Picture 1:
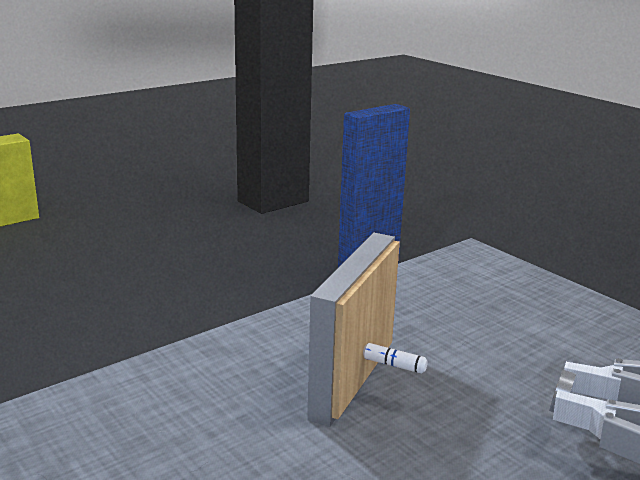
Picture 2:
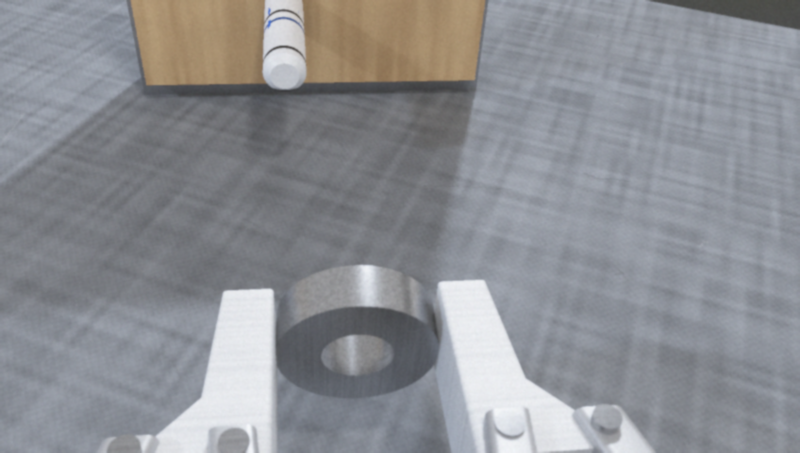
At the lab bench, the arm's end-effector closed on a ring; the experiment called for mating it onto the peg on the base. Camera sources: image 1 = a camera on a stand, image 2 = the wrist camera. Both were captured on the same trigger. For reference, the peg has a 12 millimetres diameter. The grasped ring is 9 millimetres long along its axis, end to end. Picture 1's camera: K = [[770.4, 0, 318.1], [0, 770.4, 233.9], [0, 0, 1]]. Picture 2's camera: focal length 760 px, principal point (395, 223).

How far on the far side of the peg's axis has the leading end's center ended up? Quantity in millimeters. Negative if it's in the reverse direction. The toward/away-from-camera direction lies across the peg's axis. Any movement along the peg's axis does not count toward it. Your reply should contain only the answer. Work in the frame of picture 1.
11.3
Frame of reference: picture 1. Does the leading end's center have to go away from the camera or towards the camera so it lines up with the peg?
Towards
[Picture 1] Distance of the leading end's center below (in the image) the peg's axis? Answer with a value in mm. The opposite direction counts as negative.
-6.4
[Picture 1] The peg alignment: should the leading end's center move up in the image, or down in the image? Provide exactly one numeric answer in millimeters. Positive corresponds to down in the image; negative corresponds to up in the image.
6.4
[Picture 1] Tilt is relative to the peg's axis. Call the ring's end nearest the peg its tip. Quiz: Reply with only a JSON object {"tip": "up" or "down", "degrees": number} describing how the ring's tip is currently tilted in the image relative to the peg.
{"tip": "up", "degrees": 6}
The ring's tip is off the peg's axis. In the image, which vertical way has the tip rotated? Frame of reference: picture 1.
Up
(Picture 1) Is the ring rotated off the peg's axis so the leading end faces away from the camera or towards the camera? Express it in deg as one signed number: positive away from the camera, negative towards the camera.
-2
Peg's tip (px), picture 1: (425, 366)
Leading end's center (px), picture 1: (555, 389)
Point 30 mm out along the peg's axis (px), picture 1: (467, 376)
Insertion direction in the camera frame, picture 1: [-0.91, -0.19, 0.37]
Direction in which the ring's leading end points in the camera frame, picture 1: [-0.89, -0.29, 0.35]
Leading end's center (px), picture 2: (355, 314)
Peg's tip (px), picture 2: (284, 76)
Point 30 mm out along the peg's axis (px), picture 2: (285, 138)
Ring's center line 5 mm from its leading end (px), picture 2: (356, 336)
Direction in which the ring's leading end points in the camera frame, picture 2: [-0.08, -0.73, 0.68]
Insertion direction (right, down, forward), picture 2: [-0.12, -0.65, 0.75]
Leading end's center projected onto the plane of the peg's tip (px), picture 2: (331, 78)
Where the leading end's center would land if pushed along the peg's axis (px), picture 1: (430, 358)
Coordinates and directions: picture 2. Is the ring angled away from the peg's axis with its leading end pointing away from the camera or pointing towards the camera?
Towards
